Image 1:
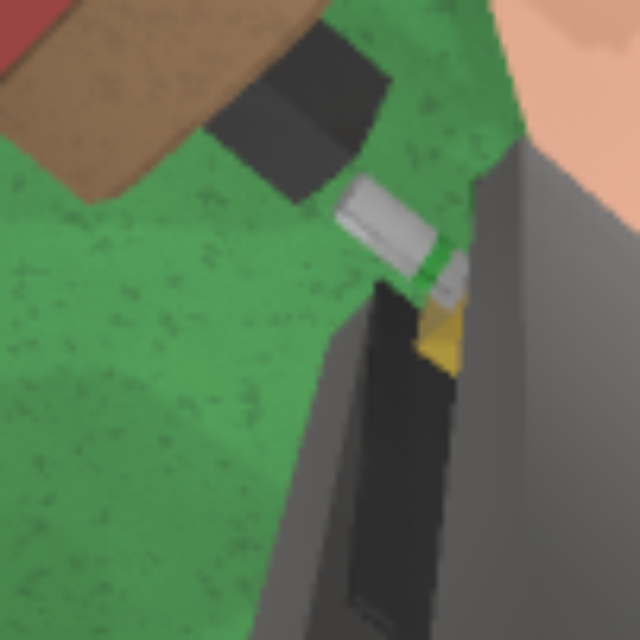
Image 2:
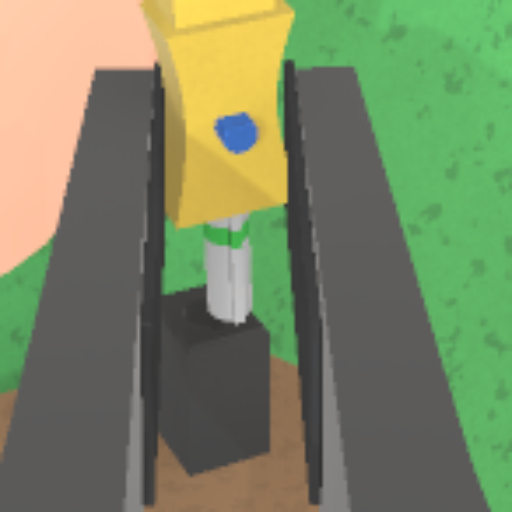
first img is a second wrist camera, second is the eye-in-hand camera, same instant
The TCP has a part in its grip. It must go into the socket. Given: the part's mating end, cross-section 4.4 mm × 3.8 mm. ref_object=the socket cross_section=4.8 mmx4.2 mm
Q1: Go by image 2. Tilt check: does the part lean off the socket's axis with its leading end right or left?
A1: Right

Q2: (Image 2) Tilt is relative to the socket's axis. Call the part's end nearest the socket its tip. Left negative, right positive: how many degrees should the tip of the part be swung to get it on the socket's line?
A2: -2°

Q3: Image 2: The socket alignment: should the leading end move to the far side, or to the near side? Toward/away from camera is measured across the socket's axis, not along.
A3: Far side

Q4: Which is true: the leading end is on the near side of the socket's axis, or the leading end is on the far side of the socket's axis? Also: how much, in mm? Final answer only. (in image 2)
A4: 2 mm to the near side

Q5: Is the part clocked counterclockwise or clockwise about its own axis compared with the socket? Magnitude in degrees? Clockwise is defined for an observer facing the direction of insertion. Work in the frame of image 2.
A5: Unclear from this view: probably between 22° clockwise and 7° counterclockwise. A closer look or another angle would help.

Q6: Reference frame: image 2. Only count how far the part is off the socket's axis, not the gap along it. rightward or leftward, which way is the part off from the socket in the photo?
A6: rightward

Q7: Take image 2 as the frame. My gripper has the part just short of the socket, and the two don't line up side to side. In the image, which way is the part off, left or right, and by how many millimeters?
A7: Right, 2 mm
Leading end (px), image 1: (347, 193)
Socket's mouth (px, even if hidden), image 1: (347, 144)
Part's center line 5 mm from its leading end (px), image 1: (399, 235)
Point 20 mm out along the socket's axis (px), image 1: (545, 311)
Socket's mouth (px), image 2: (207, 311)
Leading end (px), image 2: (230, 307)
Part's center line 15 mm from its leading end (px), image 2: (222, 148)
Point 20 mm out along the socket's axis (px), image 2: (205, 97)
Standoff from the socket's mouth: 2 mm
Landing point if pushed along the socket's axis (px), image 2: (230, 328)
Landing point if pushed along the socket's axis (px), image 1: (328, 177)
